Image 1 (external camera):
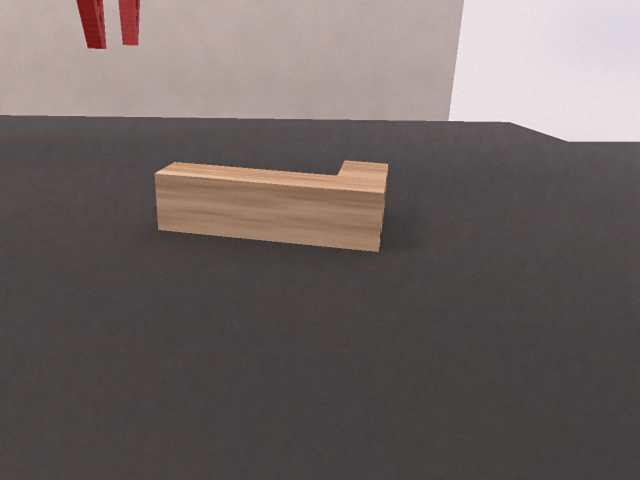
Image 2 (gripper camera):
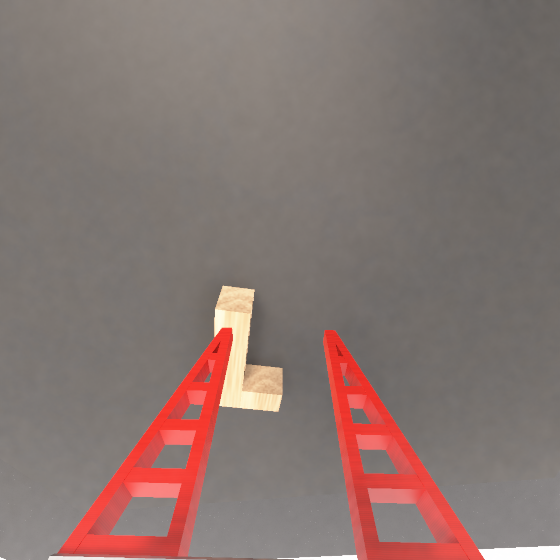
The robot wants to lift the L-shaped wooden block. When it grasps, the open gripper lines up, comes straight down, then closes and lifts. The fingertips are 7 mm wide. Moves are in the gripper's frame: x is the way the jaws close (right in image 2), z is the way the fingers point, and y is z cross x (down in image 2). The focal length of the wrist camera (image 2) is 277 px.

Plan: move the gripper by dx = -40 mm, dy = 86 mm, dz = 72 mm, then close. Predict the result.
It's held firmly, and lifts cleanly.
